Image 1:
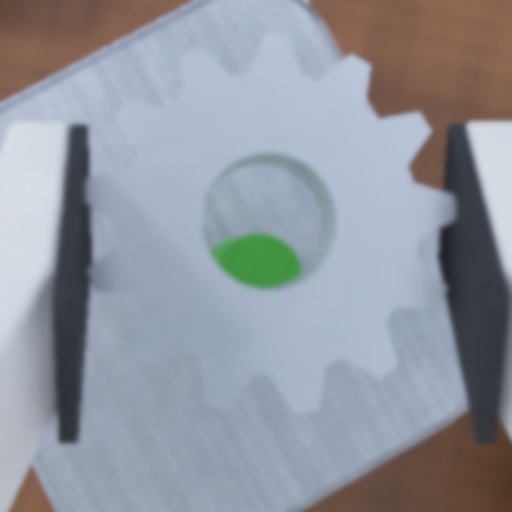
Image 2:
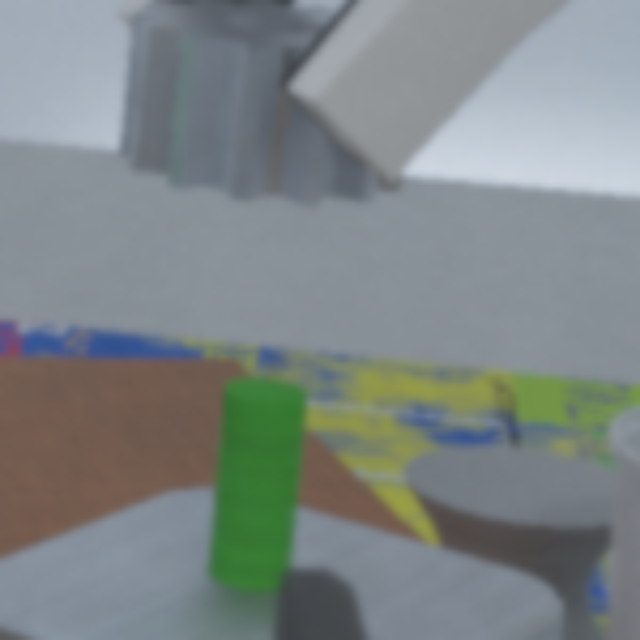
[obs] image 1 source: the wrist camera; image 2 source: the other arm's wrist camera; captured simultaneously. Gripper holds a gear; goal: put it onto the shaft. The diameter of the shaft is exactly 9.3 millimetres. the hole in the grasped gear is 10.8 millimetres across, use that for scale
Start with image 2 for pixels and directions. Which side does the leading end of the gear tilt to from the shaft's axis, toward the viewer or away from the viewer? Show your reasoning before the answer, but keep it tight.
If it were straight, the gear would be seen about 79° from end-on
It's seen about 76° from end-on
Its rear end leans 79 - 76 = 3° toward the viewer, so its leading end points away from the viewer
Answer: Away
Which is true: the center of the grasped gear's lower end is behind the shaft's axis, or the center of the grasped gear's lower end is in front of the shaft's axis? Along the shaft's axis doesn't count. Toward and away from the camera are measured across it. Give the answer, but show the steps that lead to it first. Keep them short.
Leading end at (259, 167), shaft at (266, 389)
Gap along the axis ≈ 25.6 mm
Pushed straight on, it lands at (238, 398)
Its miss has a component of 11.3 px toward the viewer
Scale that way ≈ 2.55 px/mm
Offset = 11.3 / 2.55 = 4.4 mm
Answer: In front
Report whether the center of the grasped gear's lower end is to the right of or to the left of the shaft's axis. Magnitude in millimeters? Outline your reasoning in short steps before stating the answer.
Leading end at (259, 167), shaft at (266, 389)
Gap along the axis ≈ 25.6 mm
Pushed straight on, it lands at (238, 398)
Its miss has a component of 26.5 px to the left
Scale that way ≈ 9.23 px/mm
Offset = 26.5 / 9.23 = 2.9 mm
Answer: 2.9 mm left
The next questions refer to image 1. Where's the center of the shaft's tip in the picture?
(258, 279)
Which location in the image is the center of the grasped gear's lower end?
(260, 226)
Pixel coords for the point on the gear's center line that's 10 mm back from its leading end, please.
(266, 222)
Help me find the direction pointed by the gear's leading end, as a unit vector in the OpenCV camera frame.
[0.00, 0.20, 0.98]
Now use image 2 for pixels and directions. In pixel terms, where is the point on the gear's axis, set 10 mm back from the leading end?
(270, 74)
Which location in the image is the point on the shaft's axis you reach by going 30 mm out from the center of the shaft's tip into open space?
(291, 121)
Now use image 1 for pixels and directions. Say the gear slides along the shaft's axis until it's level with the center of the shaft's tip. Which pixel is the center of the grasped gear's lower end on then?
(236, 232)
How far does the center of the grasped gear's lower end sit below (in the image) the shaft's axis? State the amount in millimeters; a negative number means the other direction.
-4.7
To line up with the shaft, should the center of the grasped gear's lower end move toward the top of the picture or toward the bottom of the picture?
Down
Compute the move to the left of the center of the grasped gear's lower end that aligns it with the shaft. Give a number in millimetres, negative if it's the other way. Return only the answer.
-2.3
